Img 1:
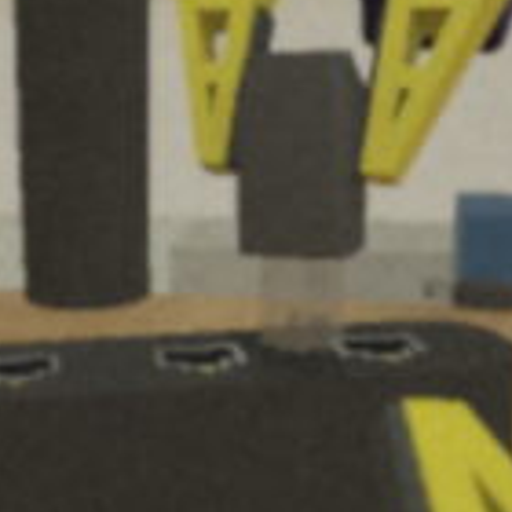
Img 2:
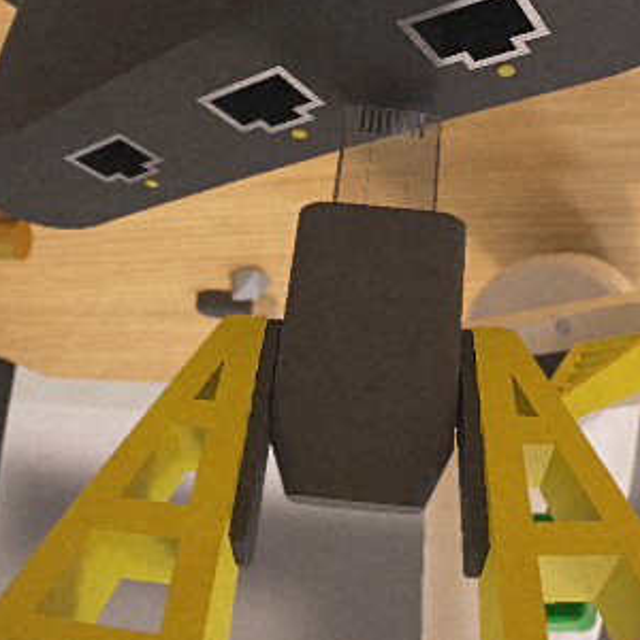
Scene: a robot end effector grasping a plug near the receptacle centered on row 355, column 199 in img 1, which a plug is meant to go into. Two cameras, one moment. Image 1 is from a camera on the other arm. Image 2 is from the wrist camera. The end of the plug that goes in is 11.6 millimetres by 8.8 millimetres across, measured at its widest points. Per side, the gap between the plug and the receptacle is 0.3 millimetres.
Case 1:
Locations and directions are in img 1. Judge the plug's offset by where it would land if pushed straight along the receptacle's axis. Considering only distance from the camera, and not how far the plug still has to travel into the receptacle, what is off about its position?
It is too close to the camera
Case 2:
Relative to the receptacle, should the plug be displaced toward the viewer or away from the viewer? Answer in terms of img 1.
Away from the viewer
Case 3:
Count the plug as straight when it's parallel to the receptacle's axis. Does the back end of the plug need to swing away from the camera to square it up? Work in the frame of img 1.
No
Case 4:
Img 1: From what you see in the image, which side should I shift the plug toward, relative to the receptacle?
The left
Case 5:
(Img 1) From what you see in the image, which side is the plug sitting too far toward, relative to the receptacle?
The right
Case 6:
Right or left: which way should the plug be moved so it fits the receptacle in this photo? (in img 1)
left
